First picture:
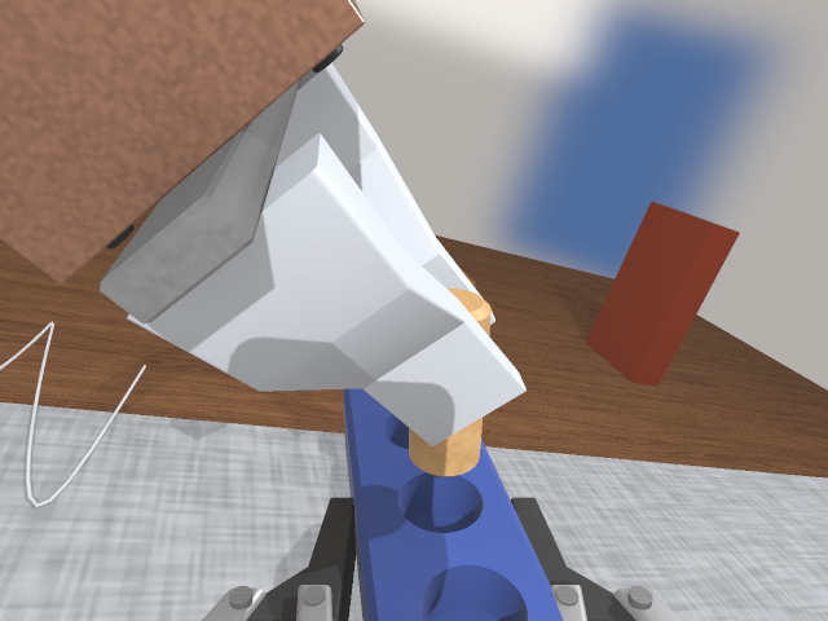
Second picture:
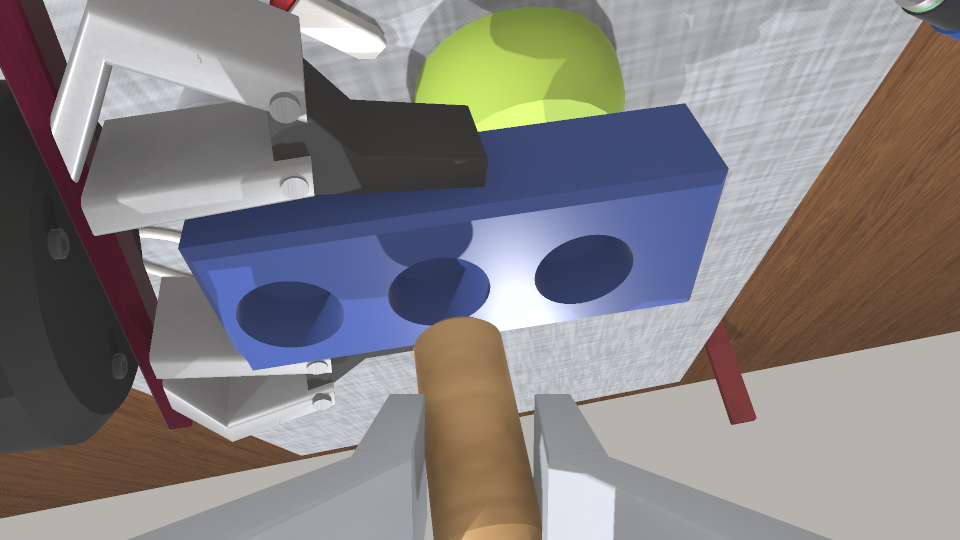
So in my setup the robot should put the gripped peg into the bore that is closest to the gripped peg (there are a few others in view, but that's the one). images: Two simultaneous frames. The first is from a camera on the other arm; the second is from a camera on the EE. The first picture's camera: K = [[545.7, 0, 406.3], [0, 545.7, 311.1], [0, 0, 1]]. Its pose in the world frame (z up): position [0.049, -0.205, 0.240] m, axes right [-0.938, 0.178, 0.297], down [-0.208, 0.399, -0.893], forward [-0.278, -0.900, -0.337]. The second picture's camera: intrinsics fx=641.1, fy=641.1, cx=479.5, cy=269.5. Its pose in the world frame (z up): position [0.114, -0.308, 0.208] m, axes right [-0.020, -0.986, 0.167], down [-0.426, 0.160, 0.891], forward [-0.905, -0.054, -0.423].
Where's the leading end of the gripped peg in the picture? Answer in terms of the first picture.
(443, 457)

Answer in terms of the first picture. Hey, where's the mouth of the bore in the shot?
(440, 500)

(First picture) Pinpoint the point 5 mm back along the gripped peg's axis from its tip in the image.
(444, 440)

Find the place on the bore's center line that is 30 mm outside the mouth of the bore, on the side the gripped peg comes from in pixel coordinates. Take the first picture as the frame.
(445, 396)

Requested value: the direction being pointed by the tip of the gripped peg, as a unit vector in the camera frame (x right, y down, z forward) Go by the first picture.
[-0.01, 0.91, 0.40]

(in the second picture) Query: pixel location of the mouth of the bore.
(439, 293)

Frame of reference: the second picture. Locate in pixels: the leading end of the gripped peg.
(457, 338)

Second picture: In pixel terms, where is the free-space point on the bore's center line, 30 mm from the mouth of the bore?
(459, 424)

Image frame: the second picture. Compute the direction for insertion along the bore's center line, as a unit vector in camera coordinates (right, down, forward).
[-0.15, -0.73, 0.67]

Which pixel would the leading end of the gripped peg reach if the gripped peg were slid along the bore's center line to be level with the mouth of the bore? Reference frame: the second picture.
(449, 294)

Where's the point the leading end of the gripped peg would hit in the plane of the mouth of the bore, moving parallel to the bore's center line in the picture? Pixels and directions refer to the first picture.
(442, 494)

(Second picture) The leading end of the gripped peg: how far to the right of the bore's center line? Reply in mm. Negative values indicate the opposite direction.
+2.0

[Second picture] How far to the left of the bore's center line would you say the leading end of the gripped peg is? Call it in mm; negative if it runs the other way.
-2.0

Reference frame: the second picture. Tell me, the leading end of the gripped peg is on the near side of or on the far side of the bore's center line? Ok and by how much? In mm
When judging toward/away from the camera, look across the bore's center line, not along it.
Far side, 0.9 mm

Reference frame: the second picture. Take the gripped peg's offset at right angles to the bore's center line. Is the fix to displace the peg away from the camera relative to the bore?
No

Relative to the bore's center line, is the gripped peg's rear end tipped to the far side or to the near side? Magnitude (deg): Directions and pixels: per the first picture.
0°
